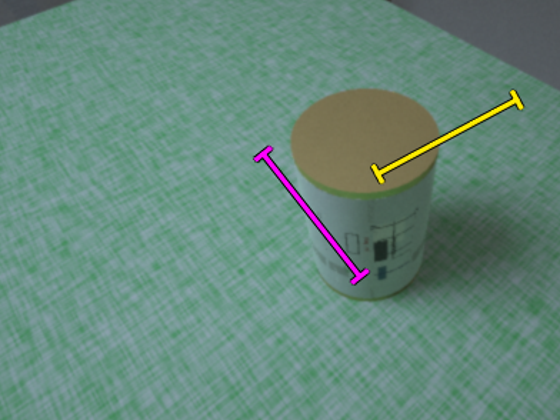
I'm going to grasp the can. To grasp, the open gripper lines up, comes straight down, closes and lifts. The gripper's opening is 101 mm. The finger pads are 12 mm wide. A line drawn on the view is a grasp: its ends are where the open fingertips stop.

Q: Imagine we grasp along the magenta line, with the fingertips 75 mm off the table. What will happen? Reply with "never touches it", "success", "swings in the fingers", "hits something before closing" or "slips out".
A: slips out
